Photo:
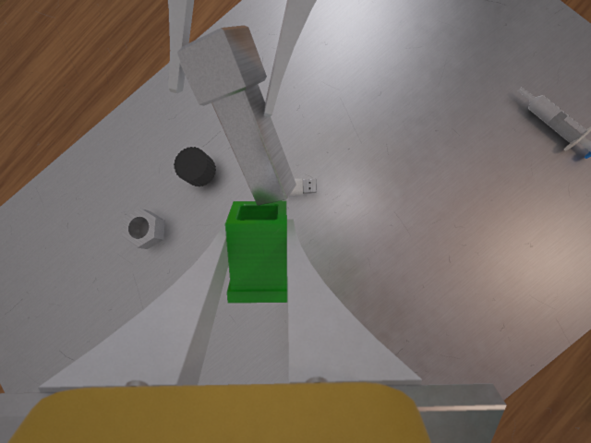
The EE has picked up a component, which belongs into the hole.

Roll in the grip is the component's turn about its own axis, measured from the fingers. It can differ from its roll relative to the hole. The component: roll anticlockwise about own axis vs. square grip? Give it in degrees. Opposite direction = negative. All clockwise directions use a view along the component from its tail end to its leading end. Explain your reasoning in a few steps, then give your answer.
Across its leading end, its midline runs from (262, 198) to (292, 191)
Square in the fingers, that would run from (261, 201) to (293, 189)
So it's rolled about 24° clockwise
Final answer: -24
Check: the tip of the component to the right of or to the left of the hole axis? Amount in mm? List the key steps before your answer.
Leading end at (277, 195), hole at (258, 211)
Gap along the axis ≈ 5.3 mm
Pushed straight in, it lands at (277, 206)
Its miss has a component of 19.4 px to the right
Scale that way ≈ 2.39 px/mm
Offset = 19.4 / 2.39 = 8.1 mm
Final answer: 8.1 mm right
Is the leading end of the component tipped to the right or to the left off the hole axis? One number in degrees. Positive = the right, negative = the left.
20
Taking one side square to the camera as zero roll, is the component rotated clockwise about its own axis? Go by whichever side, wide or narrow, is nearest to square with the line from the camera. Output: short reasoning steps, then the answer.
Across its leading end, its midline runs from (262, 198) to (292, 191)
Square to the camera, that would run from (261, 201) to (292, 188)
So it's rolled about 28° clockwise
Final answer: yes
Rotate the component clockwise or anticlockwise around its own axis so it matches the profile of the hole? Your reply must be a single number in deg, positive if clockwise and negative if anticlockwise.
-19
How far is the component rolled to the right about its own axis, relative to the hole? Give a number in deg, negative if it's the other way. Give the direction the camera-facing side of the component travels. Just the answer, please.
-19
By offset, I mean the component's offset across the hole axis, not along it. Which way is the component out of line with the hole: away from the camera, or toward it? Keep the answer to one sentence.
It is out of line away from the camera.
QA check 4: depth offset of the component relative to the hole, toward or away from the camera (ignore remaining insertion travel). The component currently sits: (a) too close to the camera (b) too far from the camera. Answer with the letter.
b
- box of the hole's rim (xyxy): [236, 204, 278, 219]
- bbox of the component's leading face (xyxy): [256, 184, 297, 206]
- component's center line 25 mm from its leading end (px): (254, 139)
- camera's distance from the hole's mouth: 14.2 cm
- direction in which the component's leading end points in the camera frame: [0.34, 0.85, 0.41]
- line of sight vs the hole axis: 67°
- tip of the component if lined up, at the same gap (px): (257, 199)
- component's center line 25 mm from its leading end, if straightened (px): (276, 134)
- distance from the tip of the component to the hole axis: 9.4 mm
